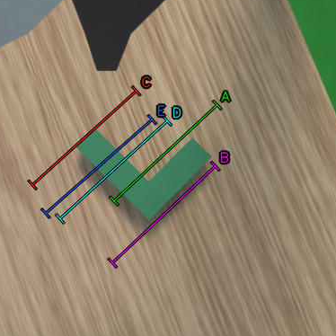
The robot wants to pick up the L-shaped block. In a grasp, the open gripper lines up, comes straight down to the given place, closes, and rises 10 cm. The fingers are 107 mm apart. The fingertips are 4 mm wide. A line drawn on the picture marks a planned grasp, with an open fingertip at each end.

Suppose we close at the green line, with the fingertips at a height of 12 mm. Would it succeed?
Yes
